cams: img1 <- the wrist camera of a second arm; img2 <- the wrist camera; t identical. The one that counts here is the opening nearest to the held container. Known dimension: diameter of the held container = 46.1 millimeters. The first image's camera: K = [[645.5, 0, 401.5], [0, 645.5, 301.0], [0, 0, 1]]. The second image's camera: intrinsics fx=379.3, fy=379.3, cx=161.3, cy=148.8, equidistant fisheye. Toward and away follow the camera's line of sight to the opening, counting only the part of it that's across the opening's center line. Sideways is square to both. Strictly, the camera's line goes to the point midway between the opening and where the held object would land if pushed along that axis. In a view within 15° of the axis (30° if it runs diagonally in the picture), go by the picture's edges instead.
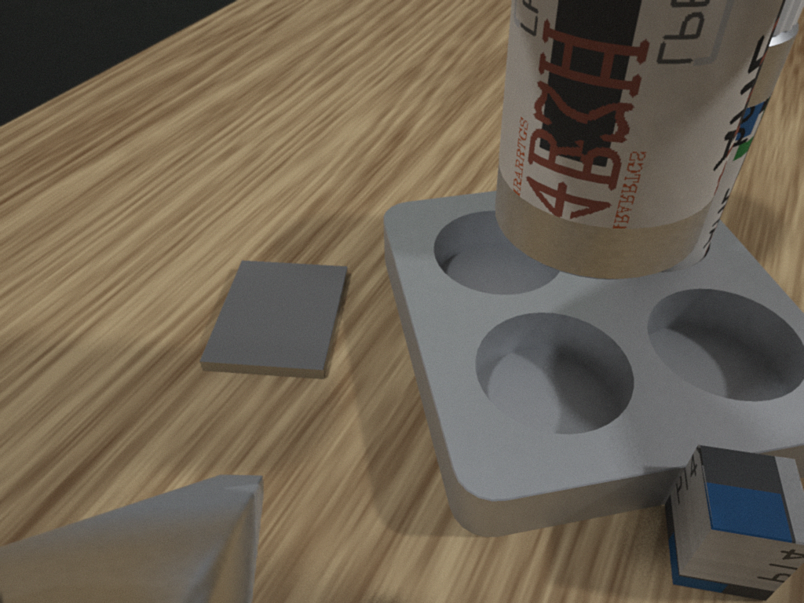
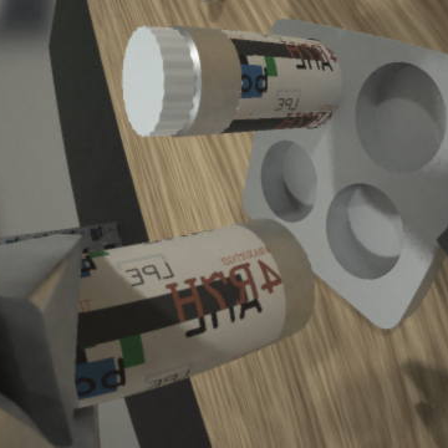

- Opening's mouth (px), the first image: (553, 368)
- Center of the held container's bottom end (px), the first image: (593, 219)
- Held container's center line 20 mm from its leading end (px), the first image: (609, 143)
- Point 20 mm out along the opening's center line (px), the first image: (564, 323)
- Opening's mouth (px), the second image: (362, 232)
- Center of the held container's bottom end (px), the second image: (275, 276)
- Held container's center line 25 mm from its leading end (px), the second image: (219, 295)
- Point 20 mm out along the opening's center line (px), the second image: (336, 242)
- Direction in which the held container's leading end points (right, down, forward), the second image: [0.91, -0.09, 0.40]
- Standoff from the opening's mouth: 60.2 mm
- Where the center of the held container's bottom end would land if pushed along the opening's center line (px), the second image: (367, 239)
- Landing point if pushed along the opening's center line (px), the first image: (553, 380)

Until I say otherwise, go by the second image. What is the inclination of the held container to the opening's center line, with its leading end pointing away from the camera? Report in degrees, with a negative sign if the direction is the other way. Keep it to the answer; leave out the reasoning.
-1

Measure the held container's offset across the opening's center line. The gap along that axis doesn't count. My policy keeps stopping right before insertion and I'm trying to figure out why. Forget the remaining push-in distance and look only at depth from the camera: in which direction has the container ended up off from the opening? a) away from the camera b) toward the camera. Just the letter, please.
b

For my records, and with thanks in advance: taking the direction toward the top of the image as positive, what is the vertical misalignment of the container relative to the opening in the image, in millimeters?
-4.3 mm

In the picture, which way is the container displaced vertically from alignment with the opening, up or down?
Down

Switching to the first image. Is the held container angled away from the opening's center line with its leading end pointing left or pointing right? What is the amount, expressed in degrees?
1° right

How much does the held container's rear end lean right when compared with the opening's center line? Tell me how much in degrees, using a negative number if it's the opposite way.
-1
